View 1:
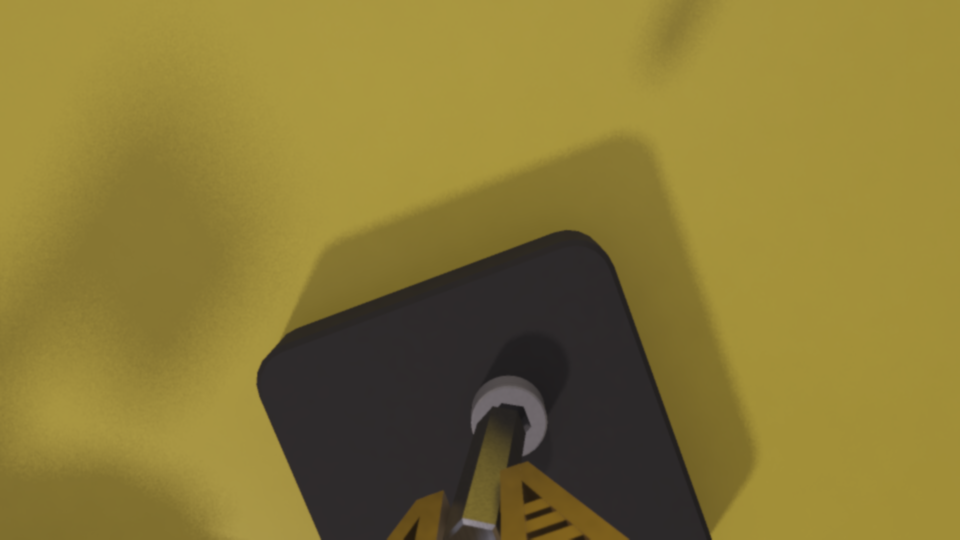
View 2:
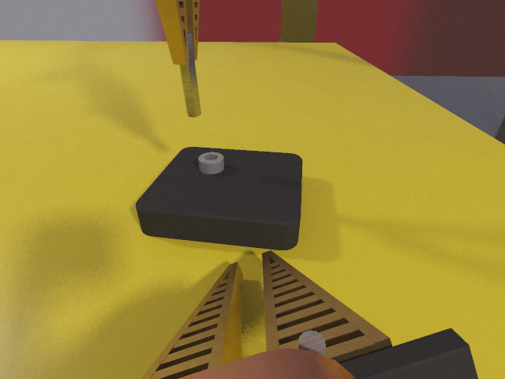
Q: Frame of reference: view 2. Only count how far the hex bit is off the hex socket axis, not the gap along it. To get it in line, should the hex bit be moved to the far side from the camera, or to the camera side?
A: To the camera side, 3.5 mm.

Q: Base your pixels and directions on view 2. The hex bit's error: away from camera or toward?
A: Away from the camera.

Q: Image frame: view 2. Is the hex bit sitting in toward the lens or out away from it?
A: out

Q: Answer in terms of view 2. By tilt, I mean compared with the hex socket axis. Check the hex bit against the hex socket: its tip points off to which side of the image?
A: Right

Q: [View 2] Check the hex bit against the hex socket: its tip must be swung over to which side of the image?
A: Left

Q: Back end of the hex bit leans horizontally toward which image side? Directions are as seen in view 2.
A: Left

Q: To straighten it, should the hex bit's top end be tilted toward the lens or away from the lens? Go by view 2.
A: Away from the lens, 6 degrees.

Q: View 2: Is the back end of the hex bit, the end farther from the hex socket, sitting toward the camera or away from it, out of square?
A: Toward the camera

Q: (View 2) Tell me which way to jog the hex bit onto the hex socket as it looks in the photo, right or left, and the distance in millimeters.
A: Right, 7.7 millimeters

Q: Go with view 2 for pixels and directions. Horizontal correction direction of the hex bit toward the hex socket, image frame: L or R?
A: R
